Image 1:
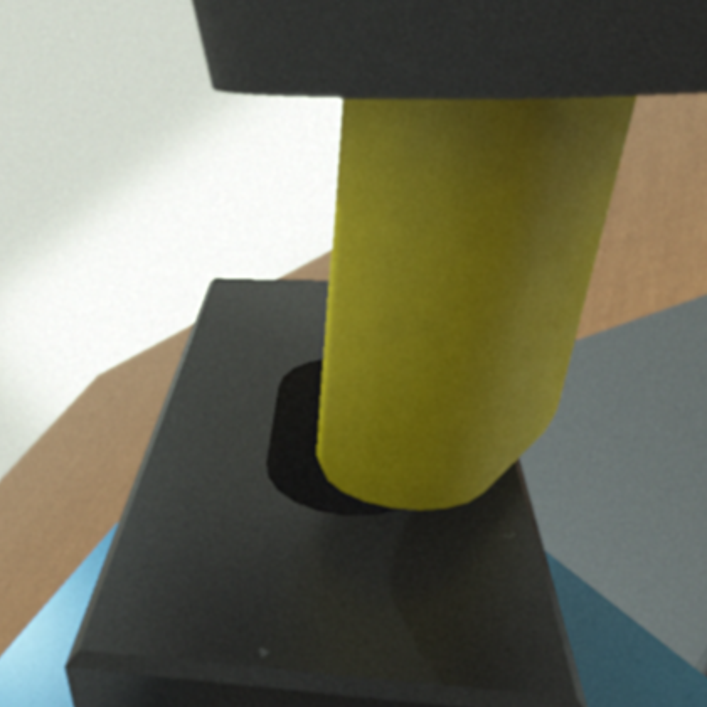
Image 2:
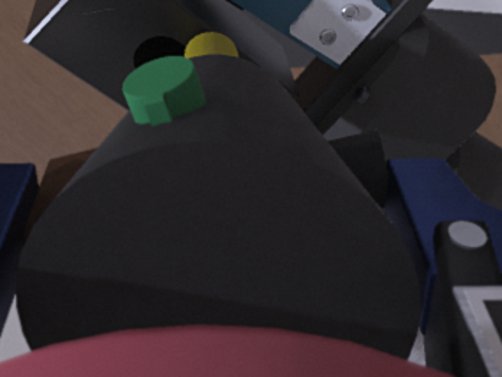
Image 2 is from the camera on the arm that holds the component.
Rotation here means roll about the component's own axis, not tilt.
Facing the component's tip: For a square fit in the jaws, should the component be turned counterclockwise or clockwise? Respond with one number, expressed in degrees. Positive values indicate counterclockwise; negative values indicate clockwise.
15
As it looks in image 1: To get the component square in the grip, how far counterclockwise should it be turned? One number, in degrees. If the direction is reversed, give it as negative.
-15
